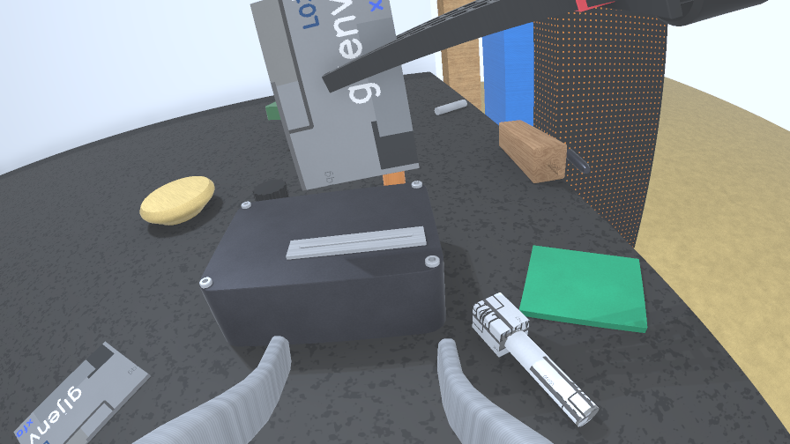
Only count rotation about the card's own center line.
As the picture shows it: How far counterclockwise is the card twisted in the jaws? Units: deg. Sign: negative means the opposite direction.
1
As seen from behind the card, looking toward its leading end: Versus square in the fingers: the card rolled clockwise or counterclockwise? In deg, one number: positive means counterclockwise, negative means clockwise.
1
